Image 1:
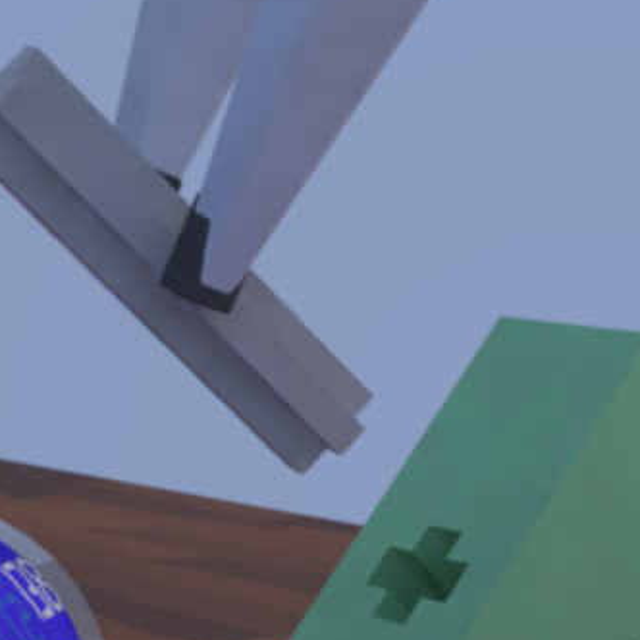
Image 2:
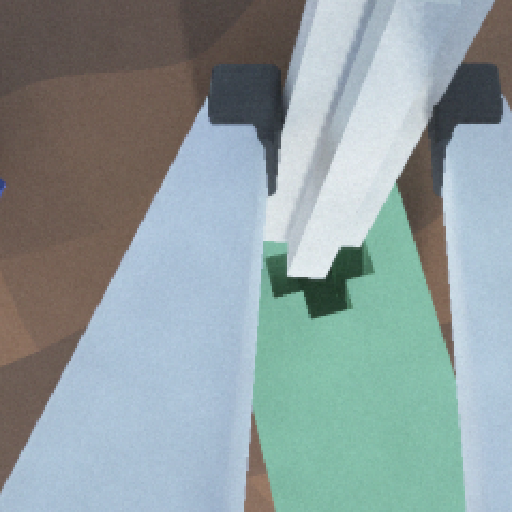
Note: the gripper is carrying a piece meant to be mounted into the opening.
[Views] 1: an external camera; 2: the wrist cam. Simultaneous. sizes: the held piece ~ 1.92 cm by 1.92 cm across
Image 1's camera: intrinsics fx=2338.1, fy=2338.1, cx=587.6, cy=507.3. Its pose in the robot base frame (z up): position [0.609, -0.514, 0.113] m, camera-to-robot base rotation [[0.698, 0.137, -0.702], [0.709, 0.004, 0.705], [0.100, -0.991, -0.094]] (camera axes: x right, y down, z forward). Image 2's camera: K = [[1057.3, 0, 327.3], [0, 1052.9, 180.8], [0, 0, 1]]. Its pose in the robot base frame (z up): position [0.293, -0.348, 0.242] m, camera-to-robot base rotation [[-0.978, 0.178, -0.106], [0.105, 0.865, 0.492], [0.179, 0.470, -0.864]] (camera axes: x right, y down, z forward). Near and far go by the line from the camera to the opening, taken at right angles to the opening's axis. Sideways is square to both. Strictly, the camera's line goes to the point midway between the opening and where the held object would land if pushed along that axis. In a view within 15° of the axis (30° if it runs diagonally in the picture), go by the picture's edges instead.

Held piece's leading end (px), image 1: [331, 432]
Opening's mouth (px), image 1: [416, 574]
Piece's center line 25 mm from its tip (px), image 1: [239, 339]
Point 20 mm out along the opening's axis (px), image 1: [361, 511]
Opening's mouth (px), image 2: [319, 265]
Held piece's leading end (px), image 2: [306, 226]
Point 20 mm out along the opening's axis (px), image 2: [316, 233]
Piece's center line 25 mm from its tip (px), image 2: [329, 167]
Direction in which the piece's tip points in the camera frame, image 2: [-0.16, 0.41, 0.90]
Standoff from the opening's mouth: 38 mm
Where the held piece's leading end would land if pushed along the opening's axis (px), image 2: [314, 290]
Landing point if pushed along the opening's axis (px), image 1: [438, 555]
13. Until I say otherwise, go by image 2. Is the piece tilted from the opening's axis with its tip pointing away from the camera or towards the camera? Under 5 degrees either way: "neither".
neither
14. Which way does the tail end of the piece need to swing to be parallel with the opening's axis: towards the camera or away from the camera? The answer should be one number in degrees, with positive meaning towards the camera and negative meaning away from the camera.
0
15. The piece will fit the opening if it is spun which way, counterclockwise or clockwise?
counterclockwise
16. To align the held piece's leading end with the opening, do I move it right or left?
Right
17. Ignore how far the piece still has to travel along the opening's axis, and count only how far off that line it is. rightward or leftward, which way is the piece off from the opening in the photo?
leftward
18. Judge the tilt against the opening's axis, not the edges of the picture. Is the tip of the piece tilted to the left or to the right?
The tip is tilted to the left.
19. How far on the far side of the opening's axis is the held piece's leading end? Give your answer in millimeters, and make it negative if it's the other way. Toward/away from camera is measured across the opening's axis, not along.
-5
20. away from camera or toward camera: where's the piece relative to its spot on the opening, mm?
toward camera, 5 mm
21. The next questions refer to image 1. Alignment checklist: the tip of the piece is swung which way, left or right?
right
